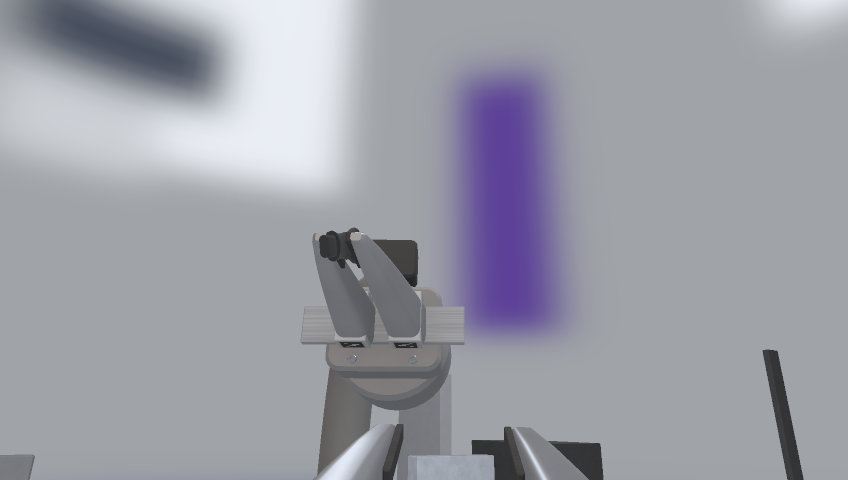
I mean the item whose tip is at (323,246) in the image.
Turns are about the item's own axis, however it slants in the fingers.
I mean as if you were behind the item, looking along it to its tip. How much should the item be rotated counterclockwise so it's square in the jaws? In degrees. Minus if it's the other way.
4
